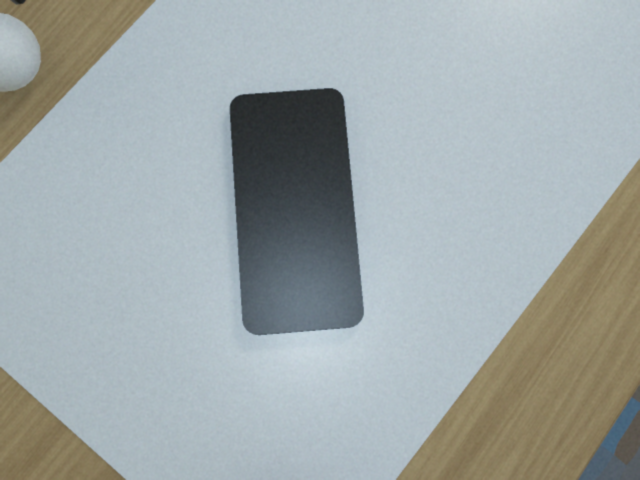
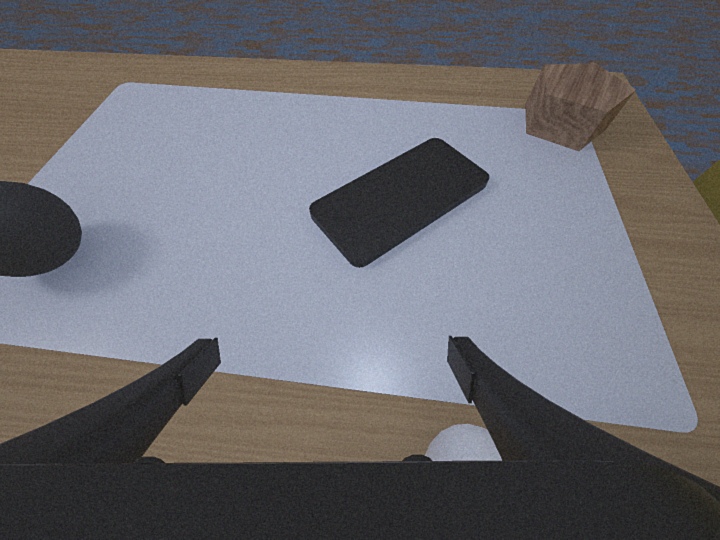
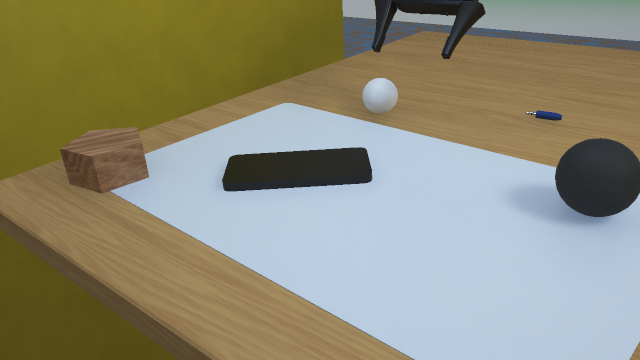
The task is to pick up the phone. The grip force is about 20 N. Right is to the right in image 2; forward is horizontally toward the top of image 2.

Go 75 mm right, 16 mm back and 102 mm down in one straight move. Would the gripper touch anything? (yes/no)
yes
